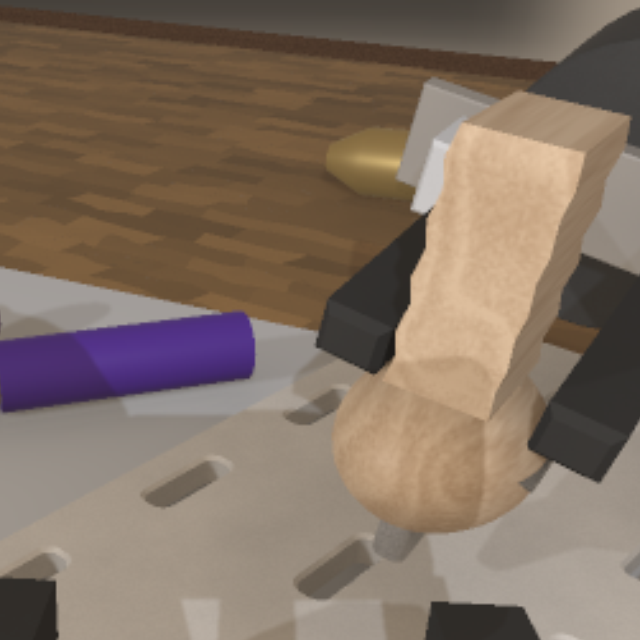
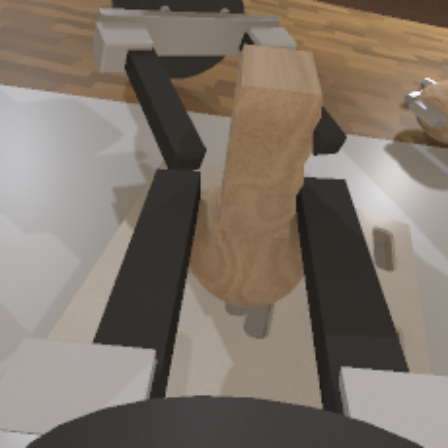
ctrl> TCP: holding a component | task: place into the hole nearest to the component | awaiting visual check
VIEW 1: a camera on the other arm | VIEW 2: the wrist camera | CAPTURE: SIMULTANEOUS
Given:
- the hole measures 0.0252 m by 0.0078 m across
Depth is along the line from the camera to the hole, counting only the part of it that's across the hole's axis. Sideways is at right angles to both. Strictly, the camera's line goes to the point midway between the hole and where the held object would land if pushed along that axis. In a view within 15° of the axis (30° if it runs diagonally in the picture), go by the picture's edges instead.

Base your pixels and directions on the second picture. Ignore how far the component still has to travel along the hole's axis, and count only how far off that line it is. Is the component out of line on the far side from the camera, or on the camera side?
On the camera side, 6.5 mm.
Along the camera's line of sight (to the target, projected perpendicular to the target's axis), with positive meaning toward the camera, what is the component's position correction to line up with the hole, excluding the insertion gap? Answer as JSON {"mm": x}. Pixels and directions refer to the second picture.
{"mm": -6.5}
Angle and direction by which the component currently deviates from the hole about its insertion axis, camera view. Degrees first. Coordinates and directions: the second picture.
10° counterclockwise
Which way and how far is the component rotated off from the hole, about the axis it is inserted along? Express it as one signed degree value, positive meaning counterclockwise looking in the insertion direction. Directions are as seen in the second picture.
+10°
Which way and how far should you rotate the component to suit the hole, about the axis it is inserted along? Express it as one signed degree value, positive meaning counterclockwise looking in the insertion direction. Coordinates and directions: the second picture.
-10°
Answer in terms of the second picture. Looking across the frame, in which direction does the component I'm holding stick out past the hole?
To the left.
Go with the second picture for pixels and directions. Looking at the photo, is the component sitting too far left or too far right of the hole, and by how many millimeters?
Too far left, 9.6 mm
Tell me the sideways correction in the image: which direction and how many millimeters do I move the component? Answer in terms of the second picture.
Right, 9.6 mm
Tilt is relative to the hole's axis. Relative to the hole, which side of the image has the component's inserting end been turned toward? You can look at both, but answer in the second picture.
Right
